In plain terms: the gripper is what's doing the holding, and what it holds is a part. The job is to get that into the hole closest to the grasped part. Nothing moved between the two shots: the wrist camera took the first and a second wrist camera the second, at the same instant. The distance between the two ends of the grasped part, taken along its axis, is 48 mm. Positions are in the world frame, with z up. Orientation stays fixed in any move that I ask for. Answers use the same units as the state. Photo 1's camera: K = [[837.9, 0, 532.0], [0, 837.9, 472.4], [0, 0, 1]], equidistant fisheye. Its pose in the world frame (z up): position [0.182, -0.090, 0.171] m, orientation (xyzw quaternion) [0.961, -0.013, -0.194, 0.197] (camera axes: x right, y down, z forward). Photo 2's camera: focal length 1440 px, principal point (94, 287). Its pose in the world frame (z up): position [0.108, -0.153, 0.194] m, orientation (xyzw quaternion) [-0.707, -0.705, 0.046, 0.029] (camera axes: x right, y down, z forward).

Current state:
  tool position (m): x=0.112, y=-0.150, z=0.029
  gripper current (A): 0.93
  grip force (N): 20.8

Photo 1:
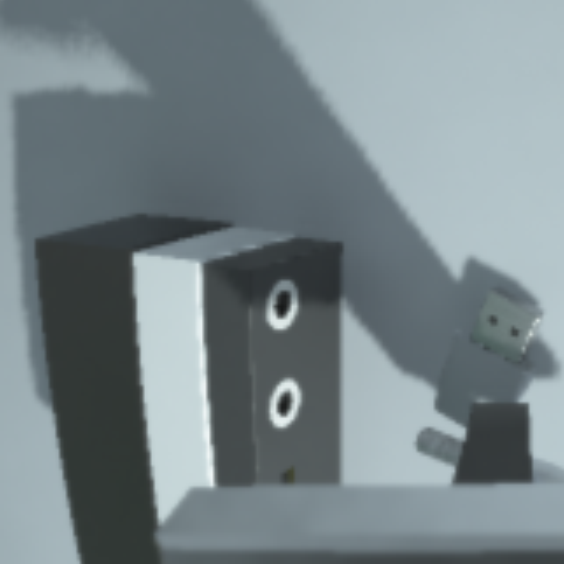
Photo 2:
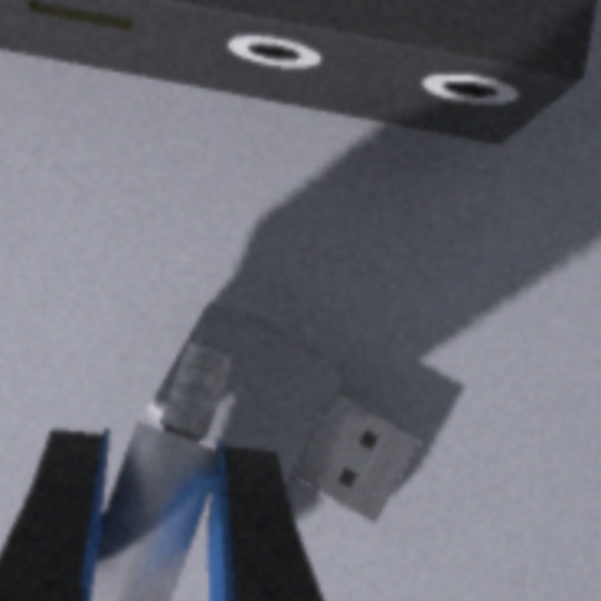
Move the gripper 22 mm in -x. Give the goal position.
x=0.090, y=-0.150, z=0.029
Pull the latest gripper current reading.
0.93 A
